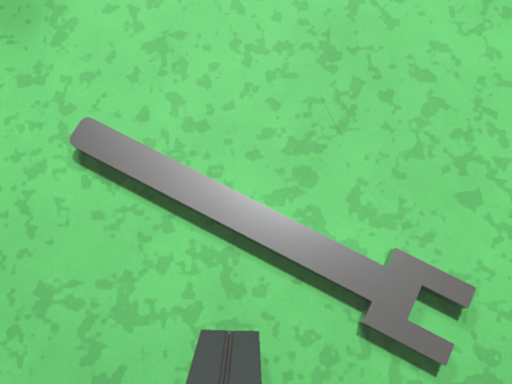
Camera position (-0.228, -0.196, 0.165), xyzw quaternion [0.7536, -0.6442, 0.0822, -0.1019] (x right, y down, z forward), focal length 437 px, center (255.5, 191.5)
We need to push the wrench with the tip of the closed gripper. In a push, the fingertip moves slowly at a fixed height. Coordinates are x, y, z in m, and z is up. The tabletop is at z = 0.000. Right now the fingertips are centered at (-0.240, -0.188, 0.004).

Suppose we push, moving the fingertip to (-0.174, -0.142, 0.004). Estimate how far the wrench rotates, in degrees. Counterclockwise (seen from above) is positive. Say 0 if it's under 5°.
-12

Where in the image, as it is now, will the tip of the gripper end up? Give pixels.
(145, 147)
